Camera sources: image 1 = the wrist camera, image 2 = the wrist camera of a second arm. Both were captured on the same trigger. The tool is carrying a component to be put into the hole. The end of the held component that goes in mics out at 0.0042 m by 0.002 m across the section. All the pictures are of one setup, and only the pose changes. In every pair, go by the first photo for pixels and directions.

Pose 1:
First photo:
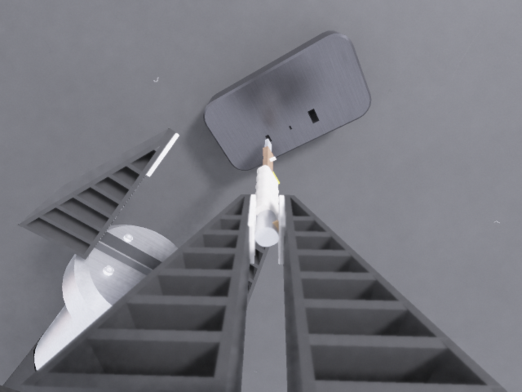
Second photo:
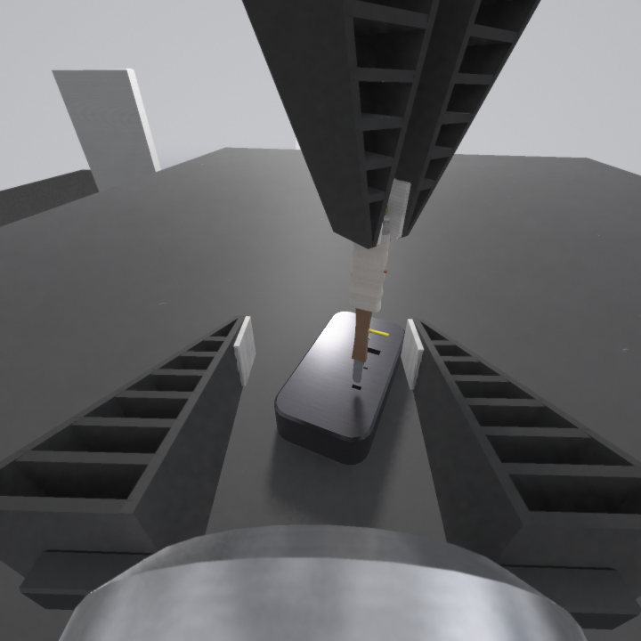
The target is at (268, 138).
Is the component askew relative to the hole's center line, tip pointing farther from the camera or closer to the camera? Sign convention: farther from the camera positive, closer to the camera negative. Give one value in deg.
0

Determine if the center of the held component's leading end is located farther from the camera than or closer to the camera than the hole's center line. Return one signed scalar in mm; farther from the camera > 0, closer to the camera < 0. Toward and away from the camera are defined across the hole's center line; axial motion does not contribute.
0

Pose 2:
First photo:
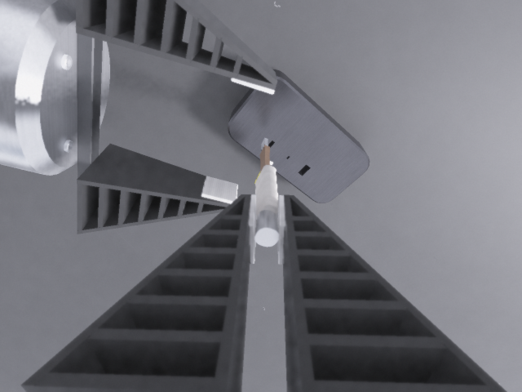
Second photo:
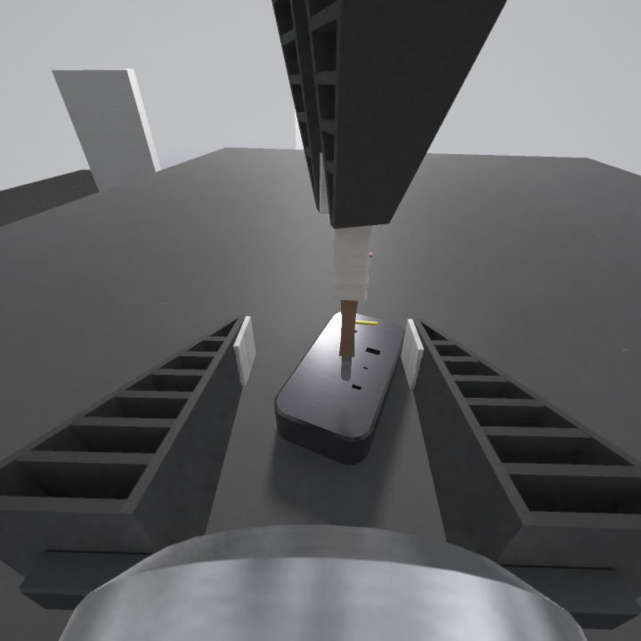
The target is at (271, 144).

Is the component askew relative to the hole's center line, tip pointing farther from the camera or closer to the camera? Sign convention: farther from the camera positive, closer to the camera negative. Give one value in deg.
1

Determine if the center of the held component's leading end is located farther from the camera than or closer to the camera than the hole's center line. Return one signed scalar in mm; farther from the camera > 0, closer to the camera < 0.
-8

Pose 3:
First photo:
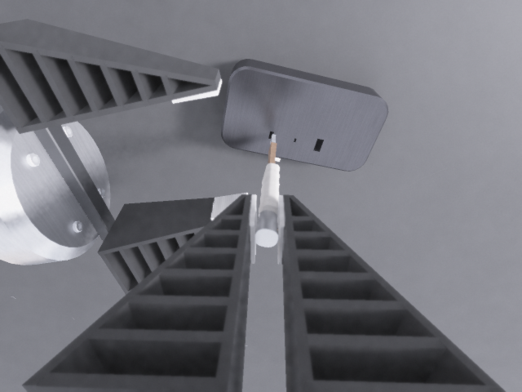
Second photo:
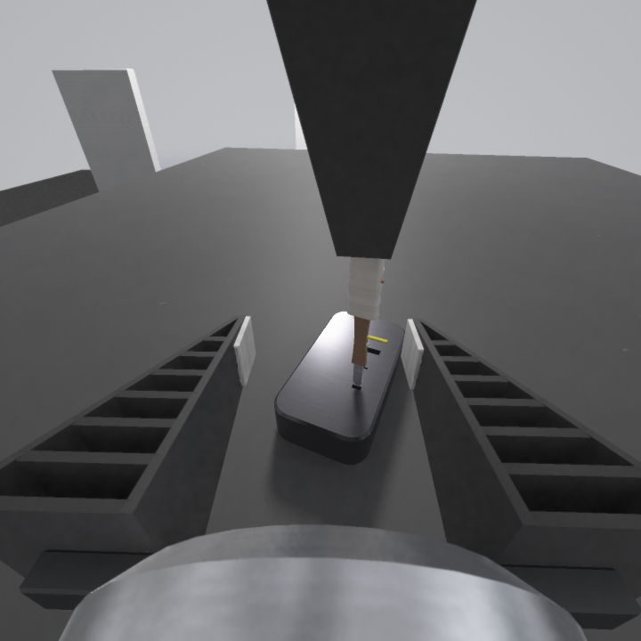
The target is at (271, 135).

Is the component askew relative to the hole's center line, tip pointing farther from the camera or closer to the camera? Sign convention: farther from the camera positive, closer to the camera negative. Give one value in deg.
1

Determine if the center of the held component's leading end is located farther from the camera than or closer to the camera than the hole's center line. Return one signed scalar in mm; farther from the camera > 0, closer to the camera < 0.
0
